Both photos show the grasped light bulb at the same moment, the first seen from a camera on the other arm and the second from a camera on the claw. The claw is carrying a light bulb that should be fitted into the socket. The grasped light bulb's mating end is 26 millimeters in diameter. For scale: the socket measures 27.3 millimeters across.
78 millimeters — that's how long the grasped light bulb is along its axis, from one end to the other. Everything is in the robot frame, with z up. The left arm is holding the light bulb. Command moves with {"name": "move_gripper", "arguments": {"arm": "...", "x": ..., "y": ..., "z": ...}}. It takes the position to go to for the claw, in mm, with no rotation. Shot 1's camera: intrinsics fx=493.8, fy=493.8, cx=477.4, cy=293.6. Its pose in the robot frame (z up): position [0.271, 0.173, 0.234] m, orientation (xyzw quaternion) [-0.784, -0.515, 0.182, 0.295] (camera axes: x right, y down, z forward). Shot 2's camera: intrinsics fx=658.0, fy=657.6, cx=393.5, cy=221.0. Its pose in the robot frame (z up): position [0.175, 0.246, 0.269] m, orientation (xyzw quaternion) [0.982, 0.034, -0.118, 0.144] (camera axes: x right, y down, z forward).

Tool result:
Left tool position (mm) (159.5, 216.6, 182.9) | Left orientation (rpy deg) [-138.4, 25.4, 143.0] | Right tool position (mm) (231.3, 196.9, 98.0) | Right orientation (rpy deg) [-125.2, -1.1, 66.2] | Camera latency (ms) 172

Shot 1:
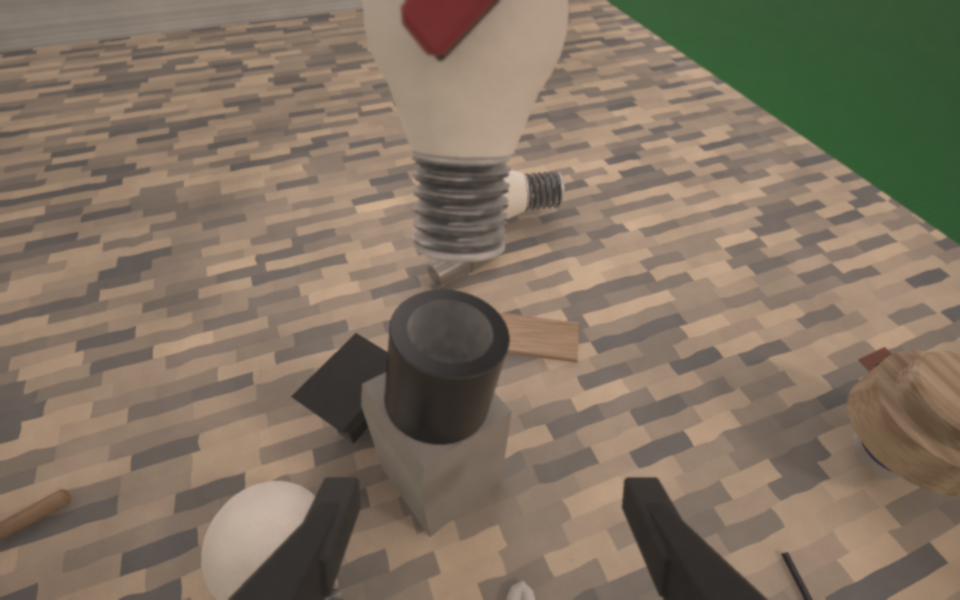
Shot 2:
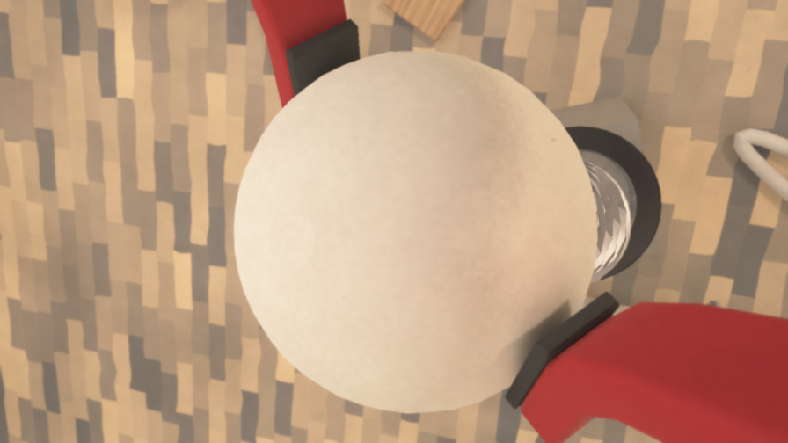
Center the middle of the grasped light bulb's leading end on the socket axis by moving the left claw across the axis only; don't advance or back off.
{"name": "move_gripper", "arguments": {"arm": "left", "x": 160.7, "y": 218.2, "z": 182.7}}
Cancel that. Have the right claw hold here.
{"name": "move_gripper", "arguments": {"arm": "right", "x": 231.3, "y": 196.9, "z": 98.0}}
